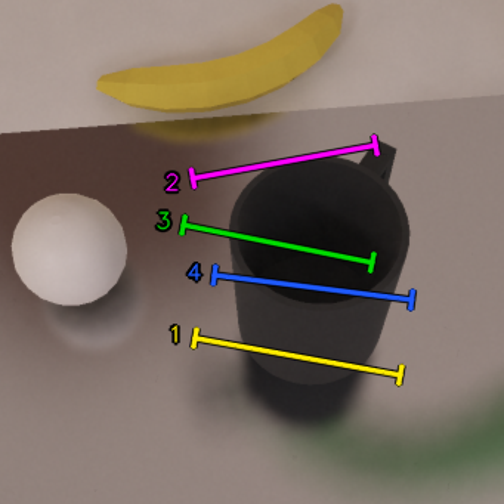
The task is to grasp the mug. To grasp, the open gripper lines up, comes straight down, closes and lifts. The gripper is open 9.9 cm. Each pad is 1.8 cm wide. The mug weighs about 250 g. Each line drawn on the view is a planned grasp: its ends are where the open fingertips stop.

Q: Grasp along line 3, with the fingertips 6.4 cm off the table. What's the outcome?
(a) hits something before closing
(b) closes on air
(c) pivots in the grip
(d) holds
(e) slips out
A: a
